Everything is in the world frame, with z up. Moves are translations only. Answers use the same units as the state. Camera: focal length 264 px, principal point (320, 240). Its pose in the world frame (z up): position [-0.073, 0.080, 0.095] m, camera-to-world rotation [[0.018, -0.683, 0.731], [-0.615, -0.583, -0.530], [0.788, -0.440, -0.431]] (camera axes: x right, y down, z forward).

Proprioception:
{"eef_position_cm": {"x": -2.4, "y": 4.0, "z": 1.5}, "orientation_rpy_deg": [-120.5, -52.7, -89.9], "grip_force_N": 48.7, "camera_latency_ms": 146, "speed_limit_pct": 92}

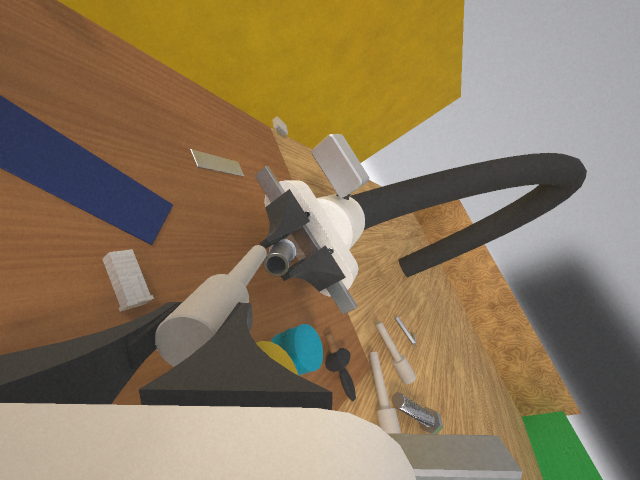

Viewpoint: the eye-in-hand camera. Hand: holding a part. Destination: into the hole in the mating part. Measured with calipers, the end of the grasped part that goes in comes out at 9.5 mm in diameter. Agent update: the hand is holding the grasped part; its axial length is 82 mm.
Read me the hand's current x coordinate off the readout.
-2.4 cm
